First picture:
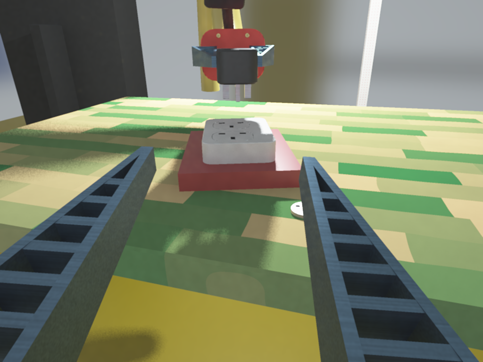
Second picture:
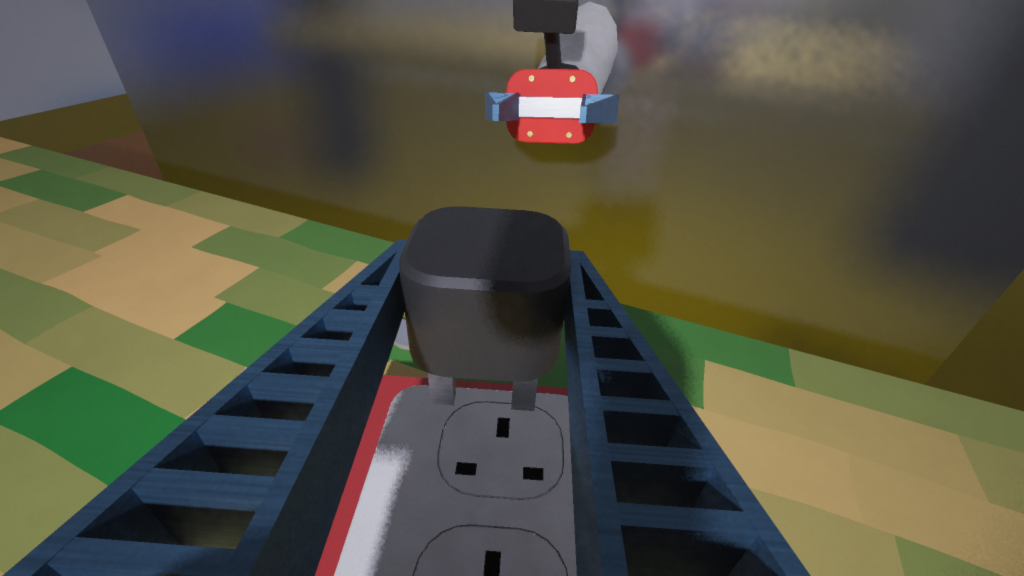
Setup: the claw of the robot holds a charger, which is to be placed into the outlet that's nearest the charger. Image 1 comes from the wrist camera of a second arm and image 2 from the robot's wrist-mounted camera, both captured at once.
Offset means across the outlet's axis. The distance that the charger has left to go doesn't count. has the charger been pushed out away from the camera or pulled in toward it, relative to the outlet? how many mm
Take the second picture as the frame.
pulled in toward the camera, 1.5 mm

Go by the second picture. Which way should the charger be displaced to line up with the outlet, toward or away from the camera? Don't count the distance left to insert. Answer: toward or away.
away

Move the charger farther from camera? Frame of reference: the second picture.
Yes

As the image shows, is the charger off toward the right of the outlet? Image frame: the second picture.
No
